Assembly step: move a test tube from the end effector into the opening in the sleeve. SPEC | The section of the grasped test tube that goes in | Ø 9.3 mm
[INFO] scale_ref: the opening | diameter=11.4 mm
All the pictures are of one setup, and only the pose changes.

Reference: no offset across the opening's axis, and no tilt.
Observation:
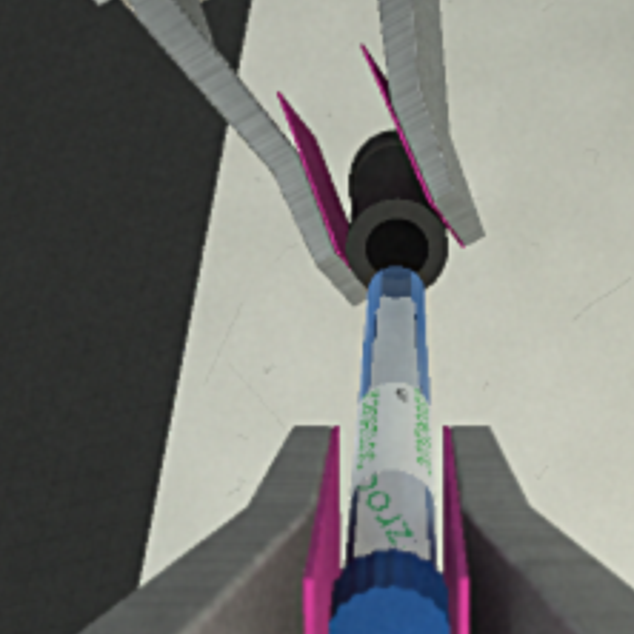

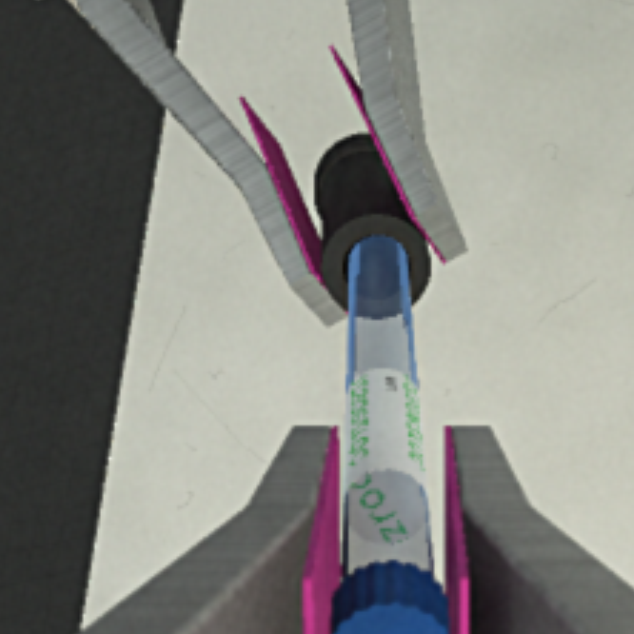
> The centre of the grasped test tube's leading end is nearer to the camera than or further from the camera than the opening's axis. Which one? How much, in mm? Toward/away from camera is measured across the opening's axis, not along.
Nearer, 3.9 mm
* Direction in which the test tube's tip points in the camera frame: [-0.04, -0.36, 0.93]
